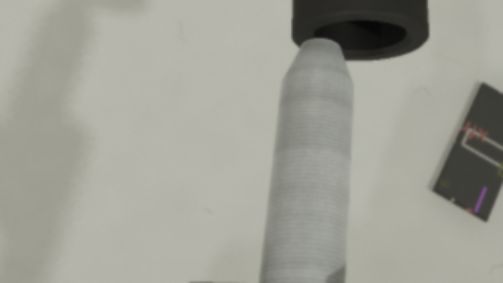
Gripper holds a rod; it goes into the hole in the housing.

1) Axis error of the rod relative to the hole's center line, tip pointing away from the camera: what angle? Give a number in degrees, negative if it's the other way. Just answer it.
9

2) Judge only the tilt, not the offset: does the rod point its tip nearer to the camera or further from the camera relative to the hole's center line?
further

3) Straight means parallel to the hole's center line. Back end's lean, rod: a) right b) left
b

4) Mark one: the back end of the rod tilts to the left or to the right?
left

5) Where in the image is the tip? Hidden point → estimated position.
[320, 48]

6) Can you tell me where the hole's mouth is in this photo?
[360, 39]

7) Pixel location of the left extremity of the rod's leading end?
[301, 47]

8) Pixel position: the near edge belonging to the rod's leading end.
[320, 38]

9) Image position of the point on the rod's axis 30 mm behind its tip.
[306, 225]

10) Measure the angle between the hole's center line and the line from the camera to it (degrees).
69°

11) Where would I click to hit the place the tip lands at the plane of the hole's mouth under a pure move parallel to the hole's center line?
[321, 39]

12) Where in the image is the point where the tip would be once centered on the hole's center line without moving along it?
[360, 47]
